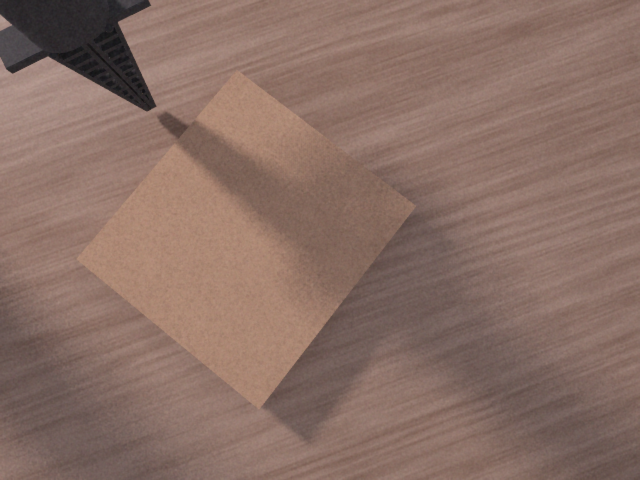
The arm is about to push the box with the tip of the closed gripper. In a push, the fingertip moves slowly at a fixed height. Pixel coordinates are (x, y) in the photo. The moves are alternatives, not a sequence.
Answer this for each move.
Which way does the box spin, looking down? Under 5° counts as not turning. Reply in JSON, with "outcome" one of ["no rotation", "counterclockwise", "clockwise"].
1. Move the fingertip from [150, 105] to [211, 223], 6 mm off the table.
{"outcome": "counterclockwise"}
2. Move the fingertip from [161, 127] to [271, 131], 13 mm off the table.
{"outcome": "clockwise"}
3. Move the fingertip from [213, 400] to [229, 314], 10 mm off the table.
{"outcome": "no rotation"}
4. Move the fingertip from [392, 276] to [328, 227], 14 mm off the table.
{"outcome": "counterclockwise"}
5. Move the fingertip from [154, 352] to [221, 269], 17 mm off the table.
{"outcome": "no rotation"}
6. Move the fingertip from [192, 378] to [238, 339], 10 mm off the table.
{"outcome": "counterclockwise"}
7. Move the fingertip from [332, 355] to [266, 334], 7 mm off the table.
{"outcome": "clockwise"}
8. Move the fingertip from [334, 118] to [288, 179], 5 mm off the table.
{"outcome": "no rotation"}
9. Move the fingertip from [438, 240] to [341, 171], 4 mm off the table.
{"outcome": "counterclockwise"}
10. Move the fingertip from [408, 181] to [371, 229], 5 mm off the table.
{"outcome": "clockwise"}
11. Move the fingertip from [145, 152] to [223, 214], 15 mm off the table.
{"outcome": "no rotation"}
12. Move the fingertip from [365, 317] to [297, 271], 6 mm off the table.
{"outcome": "no rotation"}
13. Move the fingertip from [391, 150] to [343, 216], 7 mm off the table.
{"outcome": "clockwise"}
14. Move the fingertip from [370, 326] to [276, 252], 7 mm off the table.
{"outcome": "no rotation"}
